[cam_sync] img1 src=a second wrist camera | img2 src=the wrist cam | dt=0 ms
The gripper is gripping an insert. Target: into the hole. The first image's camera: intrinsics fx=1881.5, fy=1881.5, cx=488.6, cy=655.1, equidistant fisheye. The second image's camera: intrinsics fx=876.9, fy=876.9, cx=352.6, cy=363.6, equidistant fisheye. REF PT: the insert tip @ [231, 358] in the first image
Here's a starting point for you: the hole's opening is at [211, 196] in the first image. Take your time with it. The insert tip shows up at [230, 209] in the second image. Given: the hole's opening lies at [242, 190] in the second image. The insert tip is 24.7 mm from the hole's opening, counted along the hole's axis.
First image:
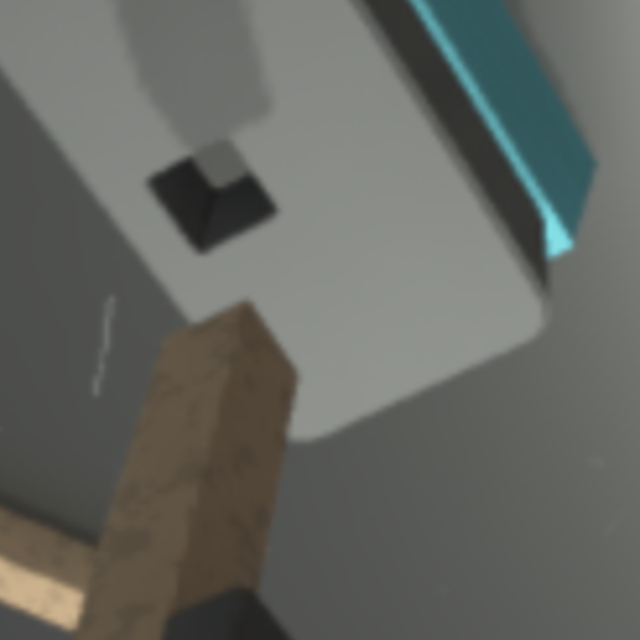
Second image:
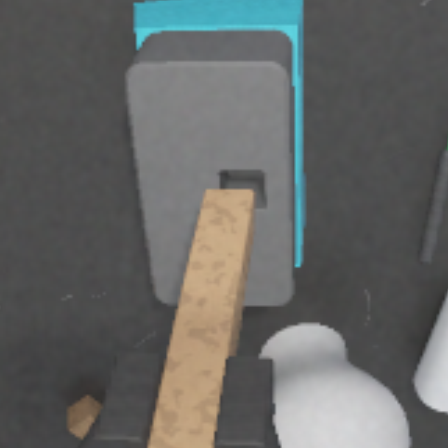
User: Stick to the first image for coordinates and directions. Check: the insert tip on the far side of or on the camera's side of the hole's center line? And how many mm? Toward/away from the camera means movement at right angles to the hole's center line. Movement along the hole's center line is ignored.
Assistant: far side, 7.0 mm

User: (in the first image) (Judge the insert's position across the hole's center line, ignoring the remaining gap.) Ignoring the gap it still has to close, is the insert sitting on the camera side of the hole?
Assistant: No

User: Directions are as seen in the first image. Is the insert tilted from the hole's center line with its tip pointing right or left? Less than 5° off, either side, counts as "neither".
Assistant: neither

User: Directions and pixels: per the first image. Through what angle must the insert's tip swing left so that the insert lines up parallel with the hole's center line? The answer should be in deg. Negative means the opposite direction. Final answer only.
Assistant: 1
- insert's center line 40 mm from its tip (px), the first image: [180, 561]
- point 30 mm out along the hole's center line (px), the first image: [178, 319]
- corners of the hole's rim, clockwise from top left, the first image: [143, 181], [226, 135], [280, 212], [197, 255]
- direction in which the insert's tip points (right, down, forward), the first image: [0.02, -0.64, 0.77]
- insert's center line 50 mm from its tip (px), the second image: [203, 350]
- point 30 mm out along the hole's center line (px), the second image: [230, 253]
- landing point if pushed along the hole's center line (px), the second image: [240, 160]
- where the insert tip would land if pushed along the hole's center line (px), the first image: [253, 255]
